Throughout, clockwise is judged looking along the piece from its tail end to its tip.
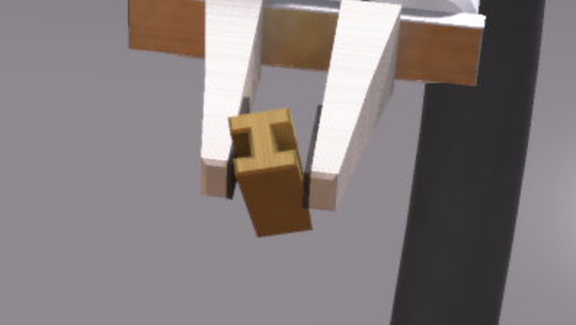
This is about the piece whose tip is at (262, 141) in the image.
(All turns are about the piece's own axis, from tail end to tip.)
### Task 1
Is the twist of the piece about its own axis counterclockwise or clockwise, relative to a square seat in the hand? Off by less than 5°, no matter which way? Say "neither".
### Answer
clockwise
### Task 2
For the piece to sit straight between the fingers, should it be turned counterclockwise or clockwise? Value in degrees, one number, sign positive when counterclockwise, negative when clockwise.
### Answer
16
